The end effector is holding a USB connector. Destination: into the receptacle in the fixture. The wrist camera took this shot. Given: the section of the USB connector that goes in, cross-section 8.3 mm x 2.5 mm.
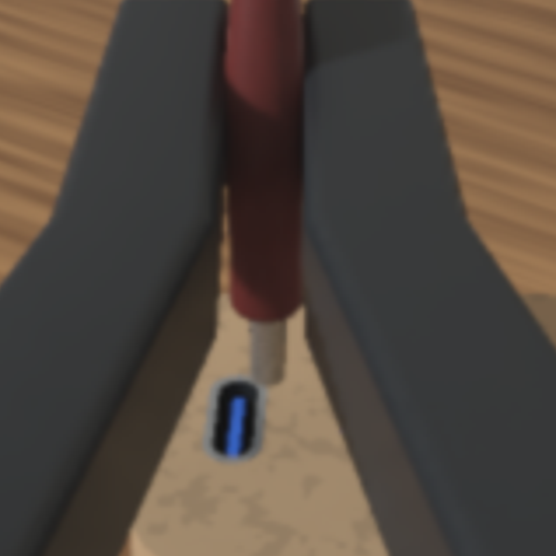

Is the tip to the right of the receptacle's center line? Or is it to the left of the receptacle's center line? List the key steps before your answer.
Tip at [268, 353], receptacle at [235, 418]
Gap along the axis ≈ 4.3 mm
Pushed straight in, it lands at [269, 401]
Its miss has a component of 33.7 px right
Scale that way ≈ 13.93 px/mm
Offset = 33.7 / 13.93 = 2.4 mm
Final answer: right
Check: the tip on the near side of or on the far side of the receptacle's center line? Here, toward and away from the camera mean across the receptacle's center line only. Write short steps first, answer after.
Tip at [268, 353], receptacle at [235, 418]
Gap along the axis ≈ 4.3 mm
Pushed straight in, it lands at [269, 401]
Its miss has a component of 16.2 px to the far side
Scale that way ≈ 8.69 px/mm
Offset = 16.2 / 8.69 = 1.9 mm
Final answer: far side
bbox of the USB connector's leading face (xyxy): [250, 319, 286, 388]
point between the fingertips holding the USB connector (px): [266, 58]
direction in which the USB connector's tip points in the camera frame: [0.00, 0.87, 0.50]
